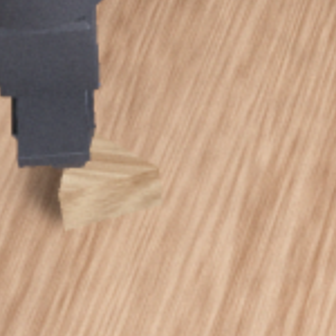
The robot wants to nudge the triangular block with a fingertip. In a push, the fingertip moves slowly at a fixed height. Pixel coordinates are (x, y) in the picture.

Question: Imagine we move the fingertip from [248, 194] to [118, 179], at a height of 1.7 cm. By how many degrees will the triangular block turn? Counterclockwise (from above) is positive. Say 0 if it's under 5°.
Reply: 0
